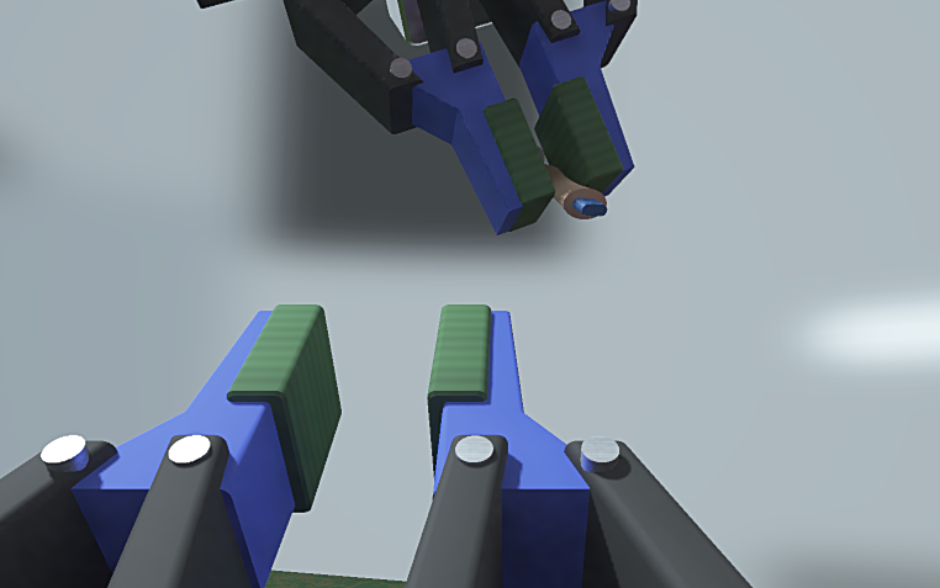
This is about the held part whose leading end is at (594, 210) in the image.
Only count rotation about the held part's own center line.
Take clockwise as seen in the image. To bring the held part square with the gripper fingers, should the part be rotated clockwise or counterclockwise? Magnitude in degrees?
Counterclockwise, 20°

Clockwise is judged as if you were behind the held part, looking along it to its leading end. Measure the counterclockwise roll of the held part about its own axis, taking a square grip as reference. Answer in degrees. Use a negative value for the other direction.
+20

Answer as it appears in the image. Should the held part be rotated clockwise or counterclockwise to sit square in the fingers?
Counterclockwise

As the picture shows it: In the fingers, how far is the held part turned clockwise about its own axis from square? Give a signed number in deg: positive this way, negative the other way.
+20
